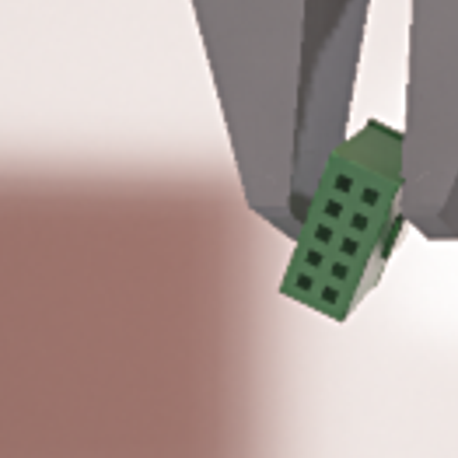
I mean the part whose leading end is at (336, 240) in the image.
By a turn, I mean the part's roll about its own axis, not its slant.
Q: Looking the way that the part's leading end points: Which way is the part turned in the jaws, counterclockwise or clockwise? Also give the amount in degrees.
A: Counterclockwise, 28°
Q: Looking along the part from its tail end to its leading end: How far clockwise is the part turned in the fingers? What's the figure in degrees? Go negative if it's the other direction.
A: -28
